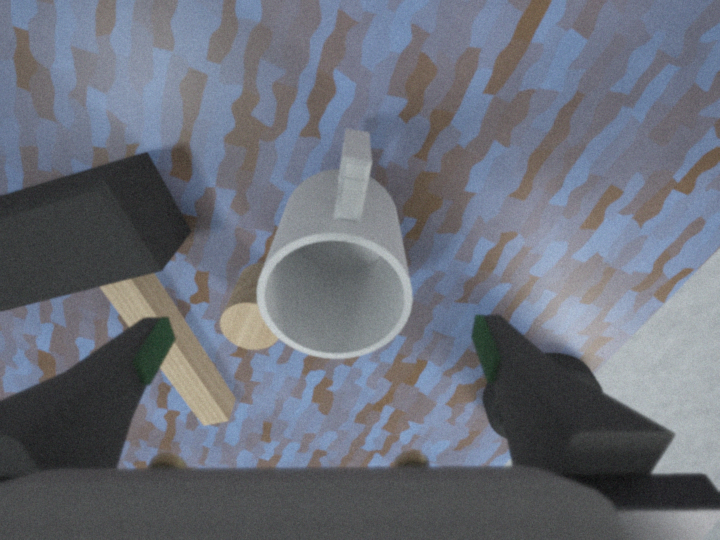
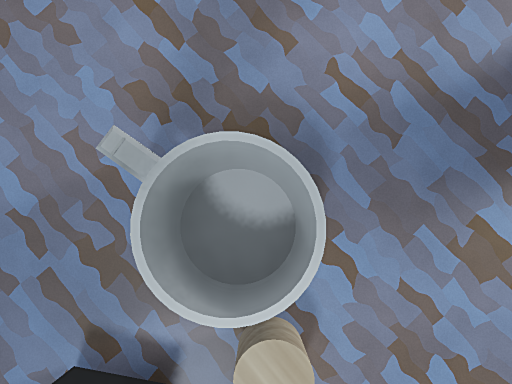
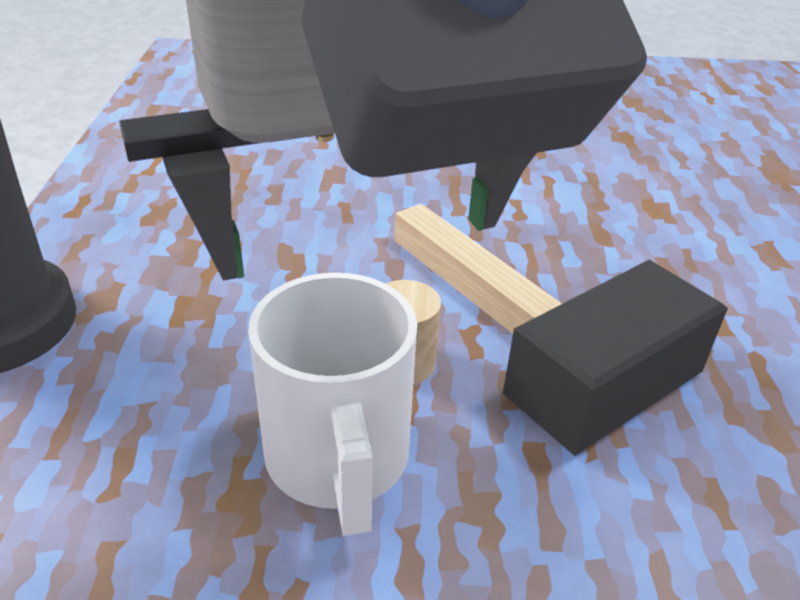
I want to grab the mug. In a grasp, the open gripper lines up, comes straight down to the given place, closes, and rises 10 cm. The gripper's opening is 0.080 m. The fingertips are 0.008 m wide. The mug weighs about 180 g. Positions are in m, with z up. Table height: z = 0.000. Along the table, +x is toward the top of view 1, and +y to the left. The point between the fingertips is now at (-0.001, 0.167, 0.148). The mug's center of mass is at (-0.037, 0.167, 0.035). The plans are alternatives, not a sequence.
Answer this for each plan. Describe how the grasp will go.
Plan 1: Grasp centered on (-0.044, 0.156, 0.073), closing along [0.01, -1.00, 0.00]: A finger hits the mug on the way in.
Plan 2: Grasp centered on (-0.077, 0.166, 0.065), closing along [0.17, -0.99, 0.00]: It slips out as the fingers close.
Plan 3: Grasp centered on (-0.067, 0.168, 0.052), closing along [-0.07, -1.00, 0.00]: It's held firmly, and lifts cleanly.
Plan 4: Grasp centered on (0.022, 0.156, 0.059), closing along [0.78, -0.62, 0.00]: A finger hits the mug on the way in.
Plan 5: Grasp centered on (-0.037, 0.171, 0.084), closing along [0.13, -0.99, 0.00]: The fingers miss it, and close on air.
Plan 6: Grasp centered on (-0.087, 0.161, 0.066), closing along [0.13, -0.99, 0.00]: The fingers miss it, and close on air.
